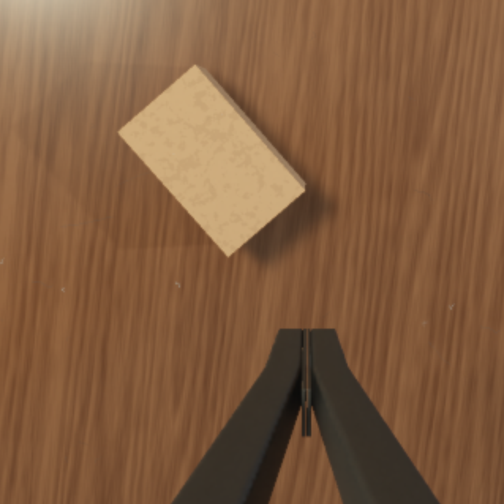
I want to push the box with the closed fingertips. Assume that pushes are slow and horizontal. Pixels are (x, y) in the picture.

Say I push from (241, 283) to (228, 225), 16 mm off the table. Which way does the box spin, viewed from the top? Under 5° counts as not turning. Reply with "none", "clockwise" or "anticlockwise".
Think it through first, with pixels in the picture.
In the picture, it goes mostly up.
The center of mass is at (216, 158).
The push's line passes through the center of mass.
Pushing up, through the center of mass, slides it with almost no turn.
Answer: none
